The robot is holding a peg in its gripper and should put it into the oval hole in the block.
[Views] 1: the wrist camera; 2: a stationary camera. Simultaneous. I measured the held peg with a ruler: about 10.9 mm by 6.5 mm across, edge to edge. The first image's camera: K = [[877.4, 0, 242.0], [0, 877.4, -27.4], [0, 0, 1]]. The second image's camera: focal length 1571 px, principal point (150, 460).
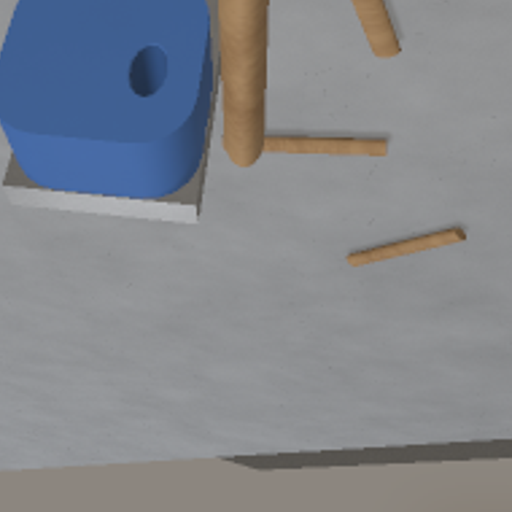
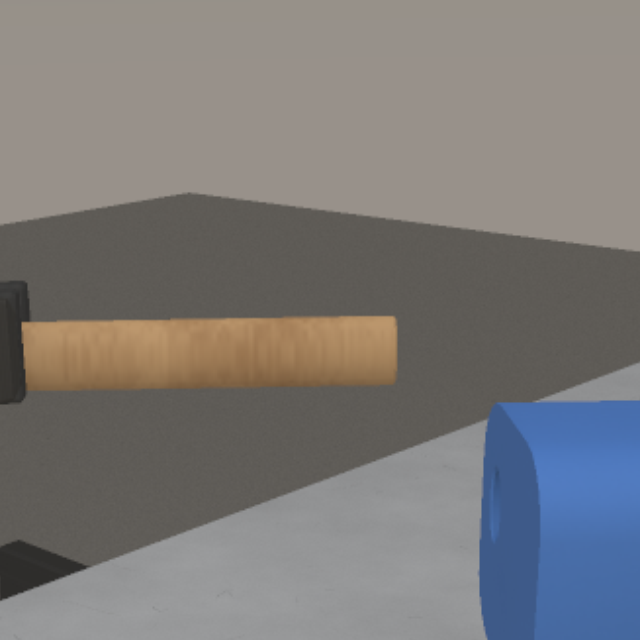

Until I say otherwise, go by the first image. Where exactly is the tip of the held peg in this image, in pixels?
(244, 137)
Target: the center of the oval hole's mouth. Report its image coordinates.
(148, 69)
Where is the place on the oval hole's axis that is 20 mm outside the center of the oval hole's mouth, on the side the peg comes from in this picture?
(138, 6)
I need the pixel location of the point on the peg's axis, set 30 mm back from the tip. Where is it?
(243, 31)
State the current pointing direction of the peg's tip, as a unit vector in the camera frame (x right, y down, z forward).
[0.00, 0.62, 0.79]
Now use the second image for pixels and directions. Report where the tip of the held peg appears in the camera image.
(394, 350)
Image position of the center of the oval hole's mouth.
(495, 504)
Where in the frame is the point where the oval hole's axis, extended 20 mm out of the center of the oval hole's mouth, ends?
(359, 506)
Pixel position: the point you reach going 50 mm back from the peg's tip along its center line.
(75, 355)
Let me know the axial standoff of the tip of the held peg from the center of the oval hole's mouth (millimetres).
12.6 mm
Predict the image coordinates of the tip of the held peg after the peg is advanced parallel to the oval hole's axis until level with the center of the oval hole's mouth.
(475, 349)
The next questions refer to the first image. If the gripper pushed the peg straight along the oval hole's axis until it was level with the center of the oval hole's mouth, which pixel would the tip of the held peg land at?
(244, 171)
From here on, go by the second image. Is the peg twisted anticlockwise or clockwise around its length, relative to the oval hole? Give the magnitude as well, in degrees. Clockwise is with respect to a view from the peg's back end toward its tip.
anticlockwise, 6.4°
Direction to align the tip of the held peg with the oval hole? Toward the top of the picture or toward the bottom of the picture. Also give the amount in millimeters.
down, 23.6 mm
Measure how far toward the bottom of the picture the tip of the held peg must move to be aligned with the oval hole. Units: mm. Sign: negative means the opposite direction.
+23.6
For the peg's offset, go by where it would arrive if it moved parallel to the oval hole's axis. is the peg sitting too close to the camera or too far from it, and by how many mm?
too far from the camera, 13.7 mm
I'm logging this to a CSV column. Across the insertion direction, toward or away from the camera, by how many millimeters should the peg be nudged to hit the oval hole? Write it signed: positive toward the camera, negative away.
13.7
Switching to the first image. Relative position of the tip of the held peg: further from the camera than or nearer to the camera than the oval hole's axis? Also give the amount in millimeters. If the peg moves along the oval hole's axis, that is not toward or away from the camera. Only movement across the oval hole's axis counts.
nearer, 22.7 mm
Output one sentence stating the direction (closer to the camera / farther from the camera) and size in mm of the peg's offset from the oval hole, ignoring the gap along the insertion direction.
The peg is 22.7 mm closer to the camera.
